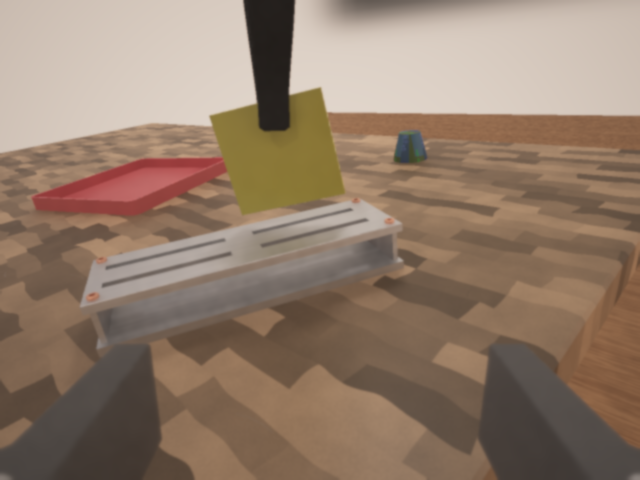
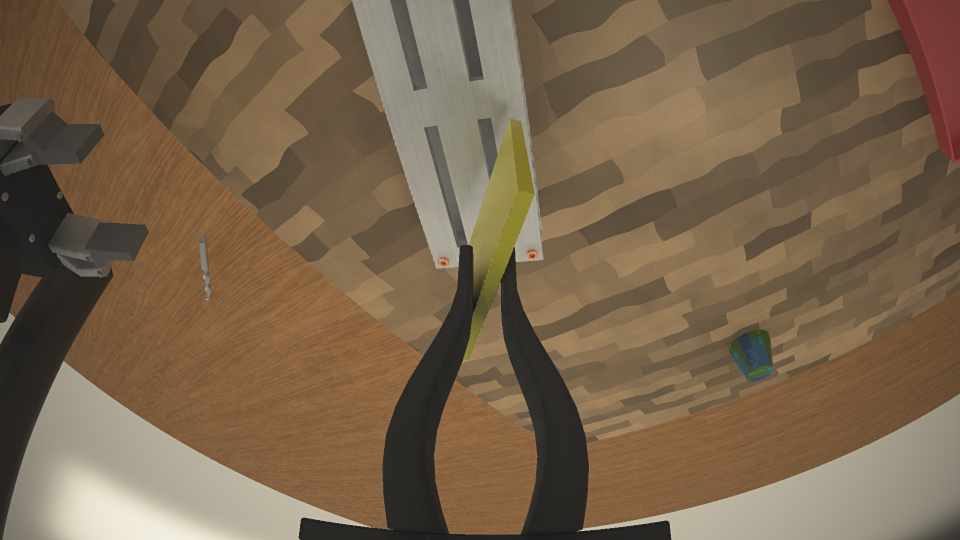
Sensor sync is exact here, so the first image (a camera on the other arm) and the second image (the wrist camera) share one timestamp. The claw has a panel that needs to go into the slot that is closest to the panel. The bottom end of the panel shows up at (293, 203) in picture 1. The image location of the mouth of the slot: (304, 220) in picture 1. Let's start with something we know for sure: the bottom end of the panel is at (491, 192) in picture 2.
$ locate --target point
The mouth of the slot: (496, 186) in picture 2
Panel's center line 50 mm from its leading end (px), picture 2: (490, 263)
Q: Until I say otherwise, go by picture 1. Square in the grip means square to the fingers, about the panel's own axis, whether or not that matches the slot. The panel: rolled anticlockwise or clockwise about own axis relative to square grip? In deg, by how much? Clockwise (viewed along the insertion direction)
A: Clockwise, 16 degrees
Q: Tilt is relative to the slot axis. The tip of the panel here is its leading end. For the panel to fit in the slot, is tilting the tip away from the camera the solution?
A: Yes
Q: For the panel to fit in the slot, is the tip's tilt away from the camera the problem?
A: No
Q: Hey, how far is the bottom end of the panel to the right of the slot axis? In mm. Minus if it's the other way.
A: -5.4
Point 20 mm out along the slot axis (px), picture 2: (494, 213)
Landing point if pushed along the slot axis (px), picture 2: (492, 176)
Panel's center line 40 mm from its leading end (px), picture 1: (275, 140)
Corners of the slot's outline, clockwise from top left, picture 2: (477, 119), (491, 117), (512, 242), (501, 243)
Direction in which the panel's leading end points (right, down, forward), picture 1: [0.24, 0.90, 0.38]
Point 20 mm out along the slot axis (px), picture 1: (300, 190)
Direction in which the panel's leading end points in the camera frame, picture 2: [0.02, -0.60, 0.80]
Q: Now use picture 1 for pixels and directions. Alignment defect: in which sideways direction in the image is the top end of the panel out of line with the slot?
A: Left
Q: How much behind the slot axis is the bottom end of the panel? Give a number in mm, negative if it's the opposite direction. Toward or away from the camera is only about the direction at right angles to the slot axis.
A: -2.5
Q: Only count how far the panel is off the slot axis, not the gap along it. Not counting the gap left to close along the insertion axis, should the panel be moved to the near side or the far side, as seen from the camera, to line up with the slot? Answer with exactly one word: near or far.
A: far
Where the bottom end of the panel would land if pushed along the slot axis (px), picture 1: (295, 223)
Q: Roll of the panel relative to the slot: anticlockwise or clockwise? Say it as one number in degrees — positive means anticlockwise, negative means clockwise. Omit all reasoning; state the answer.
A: -25
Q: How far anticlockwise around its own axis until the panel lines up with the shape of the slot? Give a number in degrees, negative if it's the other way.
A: +25
